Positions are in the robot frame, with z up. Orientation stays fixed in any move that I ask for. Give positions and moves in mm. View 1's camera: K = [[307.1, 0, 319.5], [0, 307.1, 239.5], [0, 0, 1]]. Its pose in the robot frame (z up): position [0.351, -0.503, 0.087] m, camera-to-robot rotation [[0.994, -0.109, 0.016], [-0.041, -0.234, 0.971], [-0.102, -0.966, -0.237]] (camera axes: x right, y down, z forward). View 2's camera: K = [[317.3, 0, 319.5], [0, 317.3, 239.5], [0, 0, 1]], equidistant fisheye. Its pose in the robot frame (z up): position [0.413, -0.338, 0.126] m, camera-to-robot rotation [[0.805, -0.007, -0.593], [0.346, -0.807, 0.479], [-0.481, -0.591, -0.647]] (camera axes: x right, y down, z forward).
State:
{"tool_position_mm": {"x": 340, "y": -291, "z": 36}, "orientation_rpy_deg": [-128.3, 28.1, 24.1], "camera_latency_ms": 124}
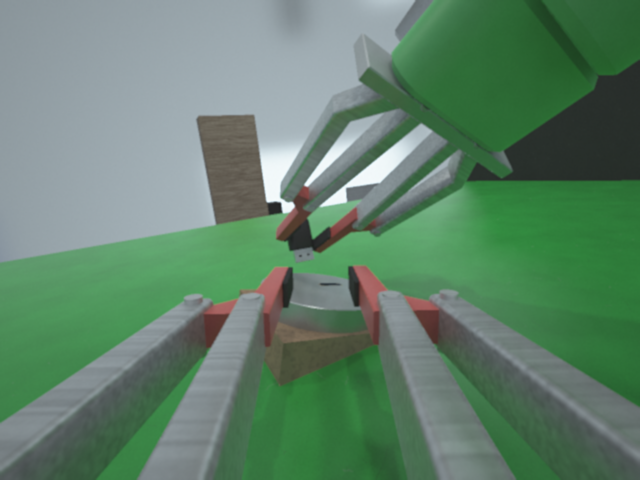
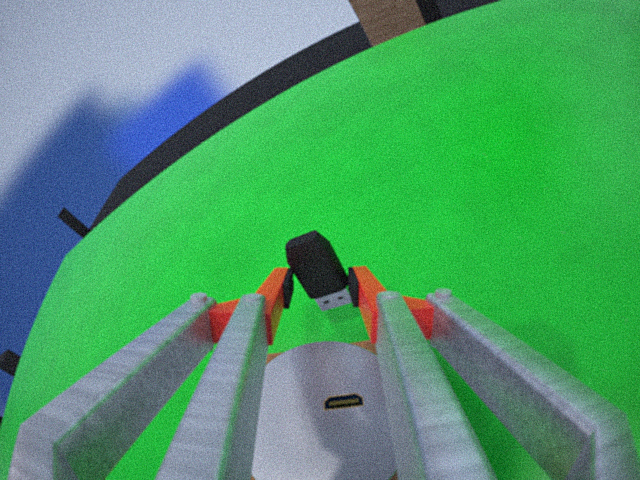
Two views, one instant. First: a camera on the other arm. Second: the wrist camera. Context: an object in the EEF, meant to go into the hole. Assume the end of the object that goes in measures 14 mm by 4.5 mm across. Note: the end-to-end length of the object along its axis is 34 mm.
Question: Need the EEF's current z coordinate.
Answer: 36 mm

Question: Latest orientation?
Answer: [-128.3, 28.1, 24.1]
